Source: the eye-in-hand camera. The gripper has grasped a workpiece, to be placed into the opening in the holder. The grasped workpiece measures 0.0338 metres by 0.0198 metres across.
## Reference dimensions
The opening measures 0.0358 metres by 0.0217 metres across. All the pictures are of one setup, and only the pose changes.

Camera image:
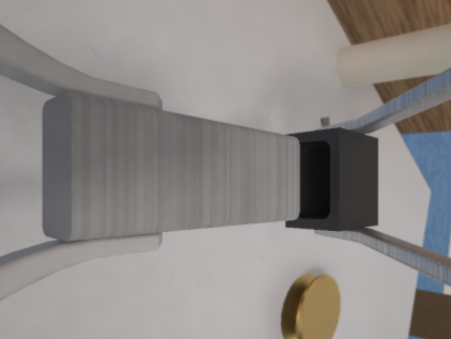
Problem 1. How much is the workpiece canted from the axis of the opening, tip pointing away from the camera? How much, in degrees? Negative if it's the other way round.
0
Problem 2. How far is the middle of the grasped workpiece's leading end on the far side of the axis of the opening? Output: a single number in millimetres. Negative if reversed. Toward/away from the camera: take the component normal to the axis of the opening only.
0
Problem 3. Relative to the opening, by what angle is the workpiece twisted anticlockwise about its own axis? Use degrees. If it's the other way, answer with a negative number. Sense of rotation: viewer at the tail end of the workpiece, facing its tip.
0
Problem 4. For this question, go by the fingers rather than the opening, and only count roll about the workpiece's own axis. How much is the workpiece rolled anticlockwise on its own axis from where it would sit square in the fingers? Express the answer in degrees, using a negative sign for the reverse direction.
0

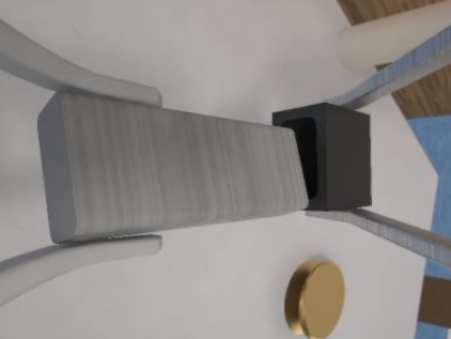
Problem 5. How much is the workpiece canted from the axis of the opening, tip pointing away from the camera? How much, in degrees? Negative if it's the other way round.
0
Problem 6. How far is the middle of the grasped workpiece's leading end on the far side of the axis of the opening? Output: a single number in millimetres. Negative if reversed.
-3
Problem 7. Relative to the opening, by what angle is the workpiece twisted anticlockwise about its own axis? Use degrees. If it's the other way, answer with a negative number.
+14
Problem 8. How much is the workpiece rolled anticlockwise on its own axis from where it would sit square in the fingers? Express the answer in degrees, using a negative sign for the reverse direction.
+14

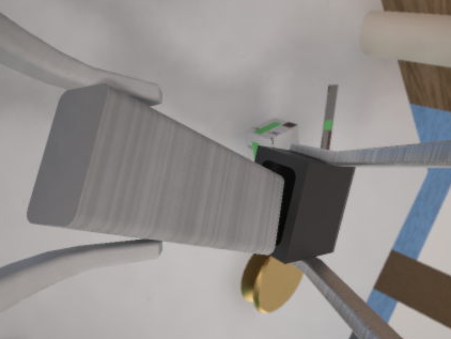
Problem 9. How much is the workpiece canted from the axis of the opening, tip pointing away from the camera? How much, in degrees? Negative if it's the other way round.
+11
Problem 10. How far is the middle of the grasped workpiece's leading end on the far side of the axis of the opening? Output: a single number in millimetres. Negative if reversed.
-1
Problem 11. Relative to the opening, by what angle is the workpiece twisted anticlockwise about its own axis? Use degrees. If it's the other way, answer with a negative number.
+17
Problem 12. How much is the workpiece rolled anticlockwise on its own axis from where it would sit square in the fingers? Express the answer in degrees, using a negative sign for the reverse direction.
-1

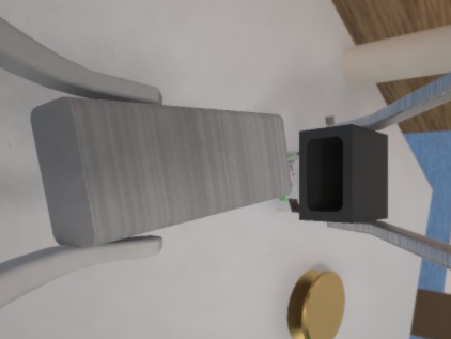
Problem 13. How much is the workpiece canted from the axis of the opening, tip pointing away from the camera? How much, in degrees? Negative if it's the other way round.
+8
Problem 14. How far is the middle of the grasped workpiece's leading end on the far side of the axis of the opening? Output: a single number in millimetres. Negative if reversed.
+8
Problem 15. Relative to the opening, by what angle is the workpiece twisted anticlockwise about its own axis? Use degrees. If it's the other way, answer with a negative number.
+3
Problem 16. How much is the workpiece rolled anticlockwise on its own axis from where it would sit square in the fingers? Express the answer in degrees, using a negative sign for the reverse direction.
+3

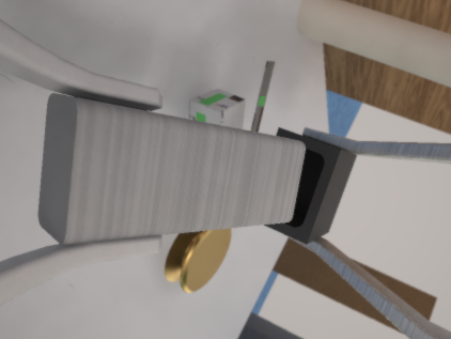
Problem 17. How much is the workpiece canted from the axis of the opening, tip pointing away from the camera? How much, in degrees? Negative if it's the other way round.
-19
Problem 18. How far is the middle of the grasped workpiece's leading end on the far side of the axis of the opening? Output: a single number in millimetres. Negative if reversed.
-1
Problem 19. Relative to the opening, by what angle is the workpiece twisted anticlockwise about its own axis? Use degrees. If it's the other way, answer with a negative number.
+7
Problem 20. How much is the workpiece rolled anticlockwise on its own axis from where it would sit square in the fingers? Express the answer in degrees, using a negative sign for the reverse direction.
-14

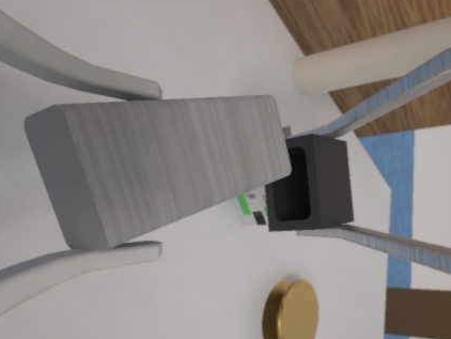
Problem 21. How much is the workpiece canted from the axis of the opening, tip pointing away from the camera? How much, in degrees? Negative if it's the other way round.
+2
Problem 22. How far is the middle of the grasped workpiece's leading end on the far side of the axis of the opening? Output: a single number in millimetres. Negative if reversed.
-3
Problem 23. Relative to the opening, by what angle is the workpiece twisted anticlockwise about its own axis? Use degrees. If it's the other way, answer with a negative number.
0
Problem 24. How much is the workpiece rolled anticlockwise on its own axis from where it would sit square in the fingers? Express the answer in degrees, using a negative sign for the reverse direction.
+5

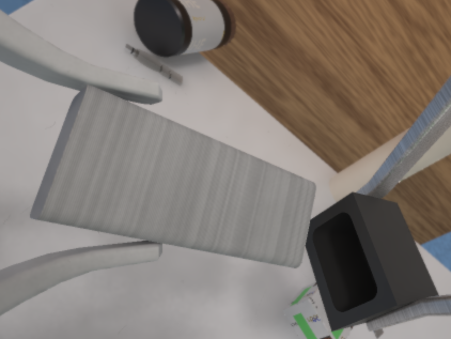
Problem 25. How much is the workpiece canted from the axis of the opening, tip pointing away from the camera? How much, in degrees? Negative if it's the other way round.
-4
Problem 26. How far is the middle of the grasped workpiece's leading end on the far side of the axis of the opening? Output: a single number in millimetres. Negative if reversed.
+15
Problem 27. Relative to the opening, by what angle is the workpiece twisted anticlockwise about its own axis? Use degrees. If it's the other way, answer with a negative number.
-30
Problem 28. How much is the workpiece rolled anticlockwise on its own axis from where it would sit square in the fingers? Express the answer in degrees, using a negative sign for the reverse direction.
+1

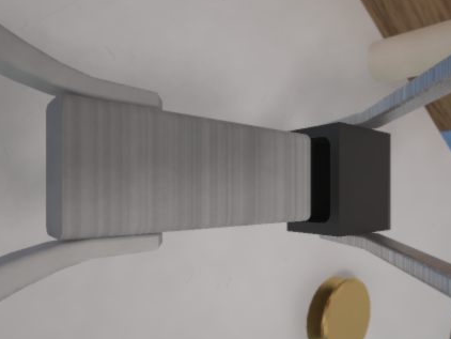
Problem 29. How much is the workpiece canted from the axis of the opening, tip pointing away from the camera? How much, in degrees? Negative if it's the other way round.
0
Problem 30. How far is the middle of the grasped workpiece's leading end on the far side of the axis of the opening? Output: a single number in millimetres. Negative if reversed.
0
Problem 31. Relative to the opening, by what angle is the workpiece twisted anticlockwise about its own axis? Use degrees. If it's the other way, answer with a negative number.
0
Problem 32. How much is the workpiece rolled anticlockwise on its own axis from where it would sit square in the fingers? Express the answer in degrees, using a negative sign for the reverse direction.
0
